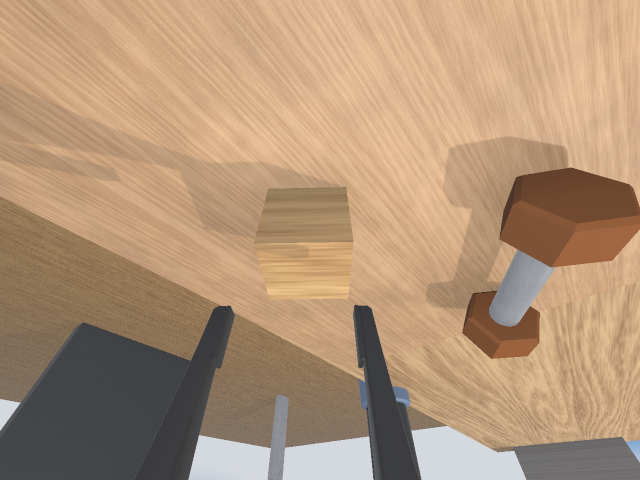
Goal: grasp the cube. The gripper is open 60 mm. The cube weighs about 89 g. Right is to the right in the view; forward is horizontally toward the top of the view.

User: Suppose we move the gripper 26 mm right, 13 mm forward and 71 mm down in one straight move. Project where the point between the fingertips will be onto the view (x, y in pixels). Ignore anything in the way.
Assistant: [338, 203]

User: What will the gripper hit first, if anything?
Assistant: The cube
